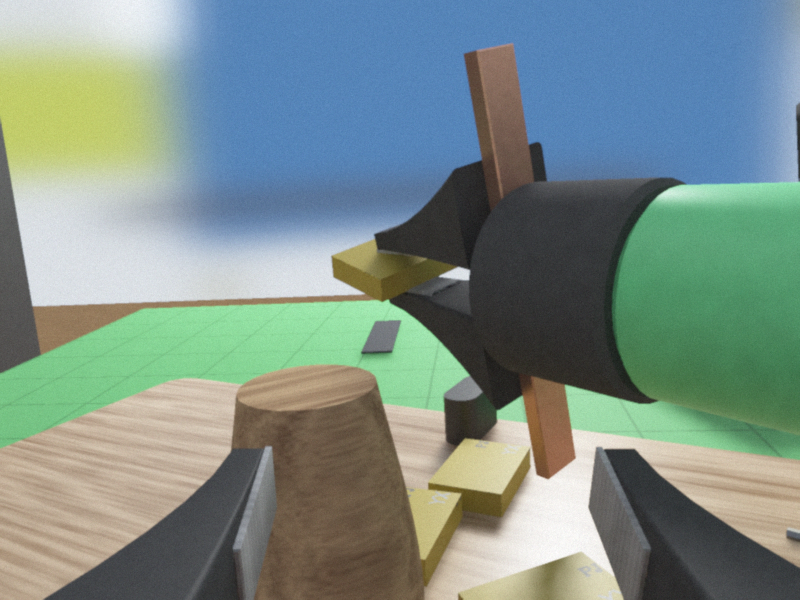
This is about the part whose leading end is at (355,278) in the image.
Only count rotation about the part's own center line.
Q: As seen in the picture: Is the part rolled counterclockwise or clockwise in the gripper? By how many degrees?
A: 14.9° clockwise
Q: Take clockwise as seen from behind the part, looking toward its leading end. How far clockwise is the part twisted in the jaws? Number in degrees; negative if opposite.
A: -14.9
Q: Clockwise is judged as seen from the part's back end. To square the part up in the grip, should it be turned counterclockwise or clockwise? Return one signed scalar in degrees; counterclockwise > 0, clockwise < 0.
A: -14.9
